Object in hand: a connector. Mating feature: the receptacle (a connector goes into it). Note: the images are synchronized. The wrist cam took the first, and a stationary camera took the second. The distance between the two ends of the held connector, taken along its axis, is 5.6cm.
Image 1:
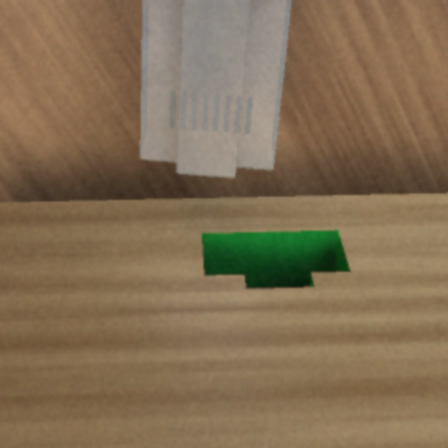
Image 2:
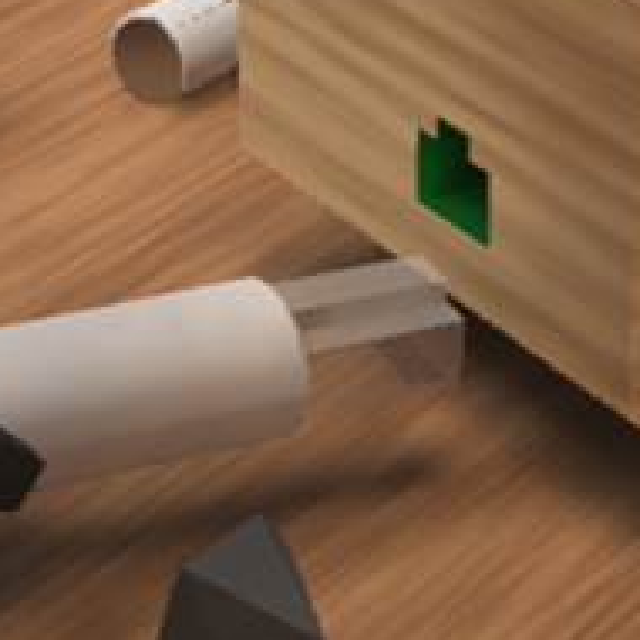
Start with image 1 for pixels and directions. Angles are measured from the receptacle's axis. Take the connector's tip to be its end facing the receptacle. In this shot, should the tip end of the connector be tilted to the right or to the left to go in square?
It should be tilted to the right.
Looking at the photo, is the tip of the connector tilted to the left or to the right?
To the left.
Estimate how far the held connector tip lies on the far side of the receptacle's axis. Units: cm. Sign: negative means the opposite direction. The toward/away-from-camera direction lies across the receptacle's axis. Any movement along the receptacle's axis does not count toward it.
0.93
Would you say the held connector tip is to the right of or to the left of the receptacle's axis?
left
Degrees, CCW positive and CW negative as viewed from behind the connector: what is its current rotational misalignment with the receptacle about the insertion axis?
-4°
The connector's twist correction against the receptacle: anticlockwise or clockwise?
The twist correction is anticlockwise.
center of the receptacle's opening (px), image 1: (273, 251)
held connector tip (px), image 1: (208, 150)
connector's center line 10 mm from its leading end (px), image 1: (215, 37)
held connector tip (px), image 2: (433, 322)
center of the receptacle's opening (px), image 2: (452, 187)
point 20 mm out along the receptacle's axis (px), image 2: (250, 235)
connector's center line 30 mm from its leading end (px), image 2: (112, 389)
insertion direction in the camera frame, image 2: [0.90, -0.22, 0.38]
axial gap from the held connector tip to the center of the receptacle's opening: 0.50 cm
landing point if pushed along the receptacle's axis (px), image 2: (482, 310)
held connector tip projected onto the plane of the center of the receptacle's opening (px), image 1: (208, 200)
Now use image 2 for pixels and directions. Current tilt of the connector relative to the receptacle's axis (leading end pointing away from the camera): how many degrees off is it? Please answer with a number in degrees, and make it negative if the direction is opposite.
-4
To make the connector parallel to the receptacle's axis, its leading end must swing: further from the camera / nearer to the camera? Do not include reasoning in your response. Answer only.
further
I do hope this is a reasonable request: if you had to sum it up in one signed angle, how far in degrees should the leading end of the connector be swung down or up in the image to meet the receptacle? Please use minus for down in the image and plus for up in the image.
+2°
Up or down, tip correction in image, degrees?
Up 2°
